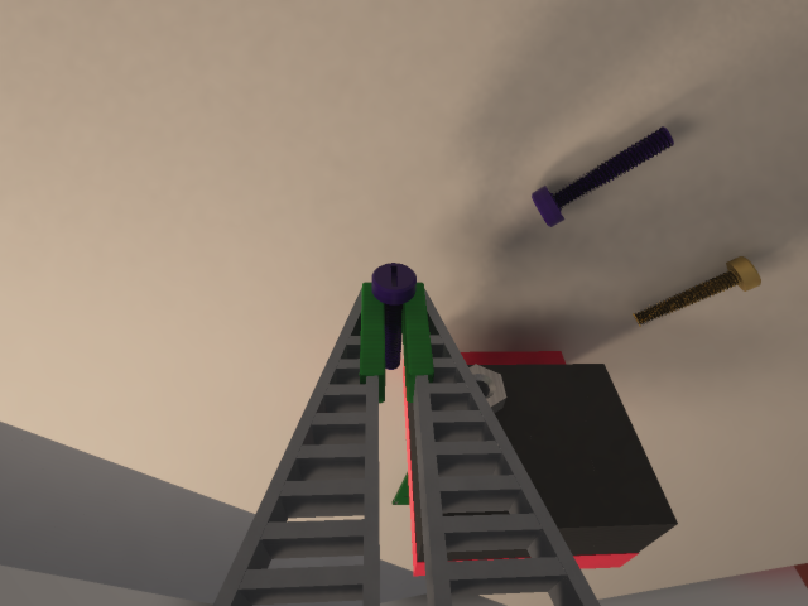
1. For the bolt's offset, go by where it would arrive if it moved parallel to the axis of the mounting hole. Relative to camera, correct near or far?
Near
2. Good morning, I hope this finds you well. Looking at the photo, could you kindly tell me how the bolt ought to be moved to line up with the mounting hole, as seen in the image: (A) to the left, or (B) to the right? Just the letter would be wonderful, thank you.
B
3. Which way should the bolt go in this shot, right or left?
It should go right.
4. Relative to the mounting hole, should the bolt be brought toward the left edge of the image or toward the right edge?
It should be brought toward the right edge.
